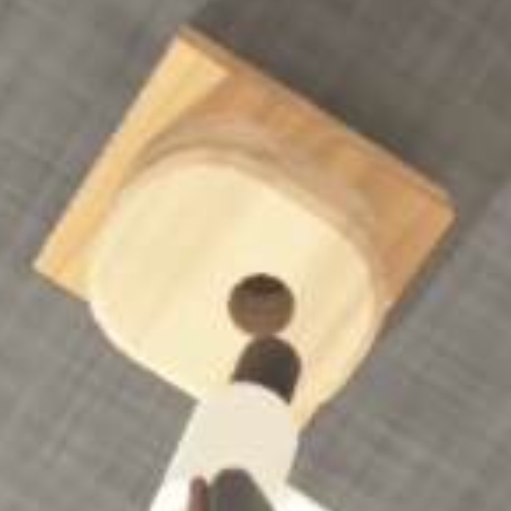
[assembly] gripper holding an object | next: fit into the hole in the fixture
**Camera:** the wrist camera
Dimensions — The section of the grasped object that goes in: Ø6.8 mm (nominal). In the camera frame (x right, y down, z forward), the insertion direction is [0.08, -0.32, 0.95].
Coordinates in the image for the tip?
(271, 363)
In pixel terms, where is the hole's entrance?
(261, 306)
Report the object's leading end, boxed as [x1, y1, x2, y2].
[239, 334, 302, 391]
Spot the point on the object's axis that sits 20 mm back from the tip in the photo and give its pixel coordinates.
(237, 452)
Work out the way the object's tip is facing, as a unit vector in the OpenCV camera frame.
[0.22, -0.39, 0.89]
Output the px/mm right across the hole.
8.8
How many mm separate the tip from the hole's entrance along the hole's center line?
14 mm
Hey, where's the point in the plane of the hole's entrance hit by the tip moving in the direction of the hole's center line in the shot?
(272, 320)
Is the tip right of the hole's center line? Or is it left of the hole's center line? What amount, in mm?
Right, 1 mm
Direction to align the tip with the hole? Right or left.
Left
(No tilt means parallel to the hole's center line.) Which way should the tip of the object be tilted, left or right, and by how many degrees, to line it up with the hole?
Left, 8 degrees
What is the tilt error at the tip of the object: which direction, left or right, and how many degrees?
Right, 8°
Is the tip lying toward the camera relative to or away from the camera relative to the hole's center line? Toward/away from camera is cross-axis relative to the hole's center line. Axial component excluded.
Away
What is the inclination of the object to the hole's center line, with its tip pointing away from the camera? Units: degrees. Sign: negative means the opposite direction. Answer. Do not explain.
-6
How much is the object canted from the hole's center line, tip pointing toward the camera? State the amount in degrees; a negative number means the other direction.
6
